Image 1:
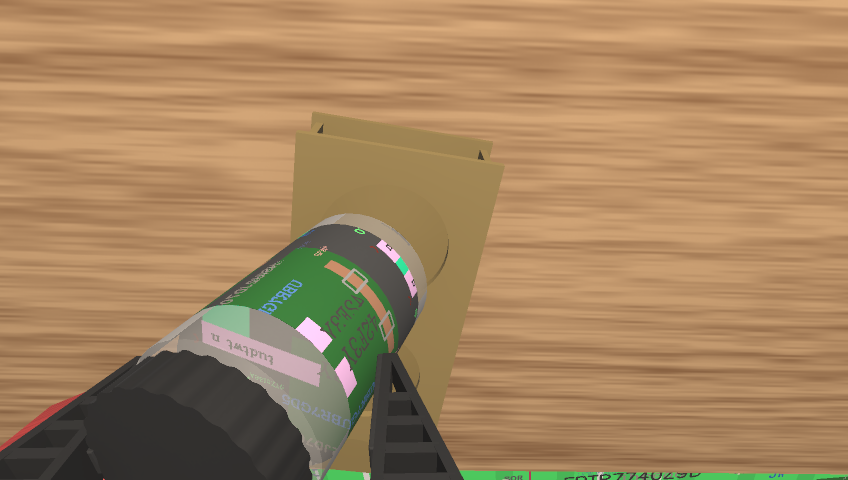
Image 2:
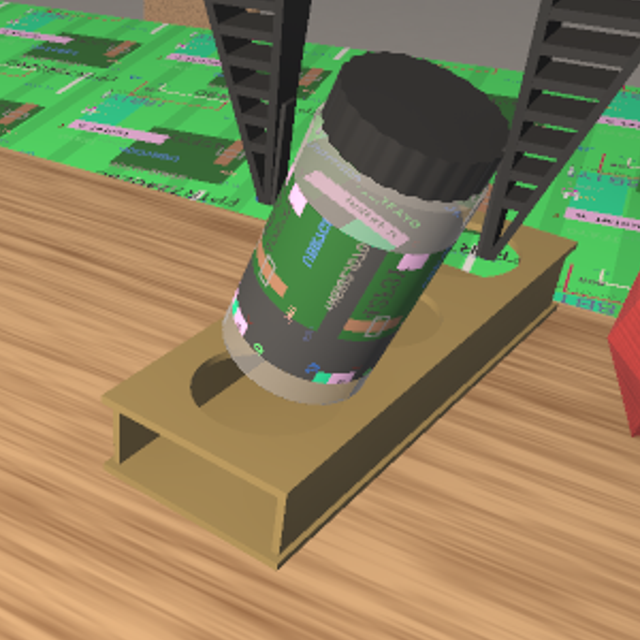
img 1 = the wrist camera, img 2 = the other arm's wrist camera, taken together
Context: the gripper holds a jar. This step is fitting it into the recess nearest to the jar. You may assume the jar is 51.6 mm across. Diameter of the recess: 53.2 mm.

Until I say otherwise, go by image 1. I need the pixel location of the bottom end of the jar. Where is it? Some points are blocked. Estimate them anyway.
[363, 275]
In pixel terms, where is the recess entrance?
[382, 246]
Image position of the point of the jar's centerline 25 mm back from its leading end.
[332, 310]
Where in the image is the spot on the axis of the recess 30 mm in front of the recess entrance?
[377, 286]
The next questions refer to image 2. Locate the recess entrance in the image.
[266, 388]
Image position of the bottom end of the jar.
[293, 349]
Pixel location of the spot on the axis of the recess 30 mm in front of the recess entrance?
[274, 313]
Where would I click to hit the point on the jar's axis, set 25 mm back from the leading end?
[322, 295]
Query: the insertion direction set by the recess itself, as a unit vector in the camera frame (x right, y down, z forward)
[0.01, 0.76, 0.64]
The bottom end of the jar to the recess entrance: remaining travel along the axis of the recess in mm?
16.0 mm
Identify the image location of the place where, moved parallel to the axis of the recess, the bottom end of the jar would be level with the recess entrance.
[288, 388]
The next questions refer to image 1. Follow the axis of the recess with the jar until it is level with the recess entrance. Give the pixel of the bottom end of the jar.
[367, 255]
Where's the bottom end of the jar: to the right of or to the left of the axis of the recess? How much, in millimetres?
5.7 mm left
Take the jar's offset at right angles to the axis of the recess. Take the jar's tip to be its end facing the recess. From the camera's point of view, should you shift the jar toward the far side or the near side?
The near side
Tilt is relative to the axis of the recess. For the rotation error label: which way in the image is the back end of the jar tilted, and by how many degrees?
Left, 18.8°
